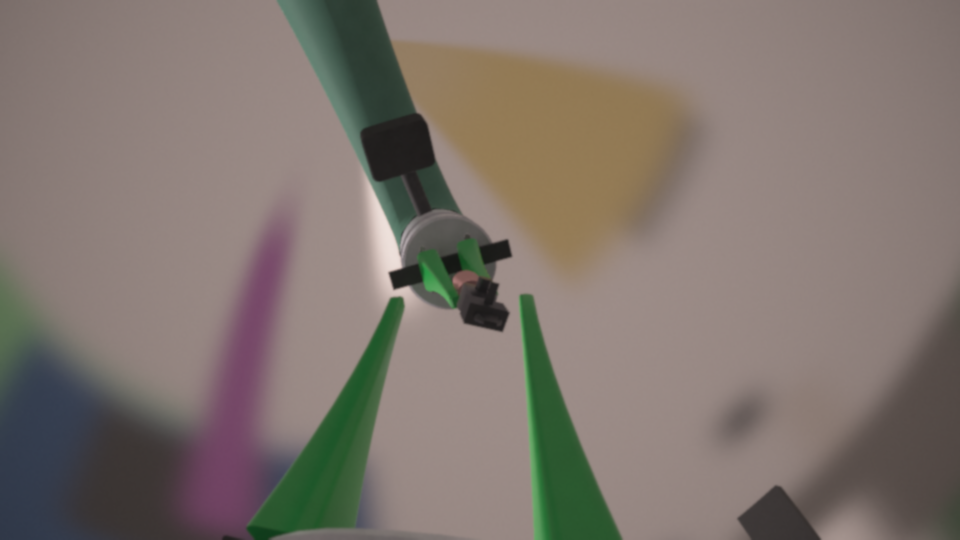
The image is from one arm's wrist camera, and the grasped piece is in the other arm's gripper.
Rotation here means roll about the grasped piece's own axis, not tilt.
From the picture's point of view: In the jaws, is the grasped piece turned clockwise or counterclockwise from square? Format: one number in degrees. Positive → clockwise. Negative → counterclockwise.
31
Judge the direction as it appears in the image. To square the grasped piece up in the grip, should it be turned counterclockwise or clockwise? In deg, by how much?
31° counterclockwise
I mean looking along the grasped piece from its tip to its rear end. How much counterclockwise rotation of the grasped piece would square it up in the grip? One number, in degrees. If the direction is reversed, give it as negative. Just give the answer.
31
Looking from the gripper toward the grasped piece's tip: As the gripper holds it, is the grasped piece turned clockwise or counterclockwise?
Counterclockwise
